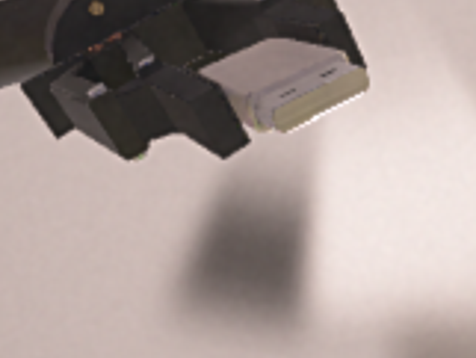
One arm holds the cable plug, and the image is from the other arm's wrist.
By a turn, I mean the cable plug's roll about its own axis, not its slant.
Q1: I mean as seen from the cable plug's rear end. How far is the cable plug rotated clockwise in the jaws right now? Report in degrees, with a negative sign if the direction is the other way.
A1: -6
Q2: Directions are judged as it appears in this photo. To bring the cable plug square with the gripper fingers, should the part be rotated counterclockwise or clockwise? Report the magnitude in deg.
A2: 6 degrees counterclockwise
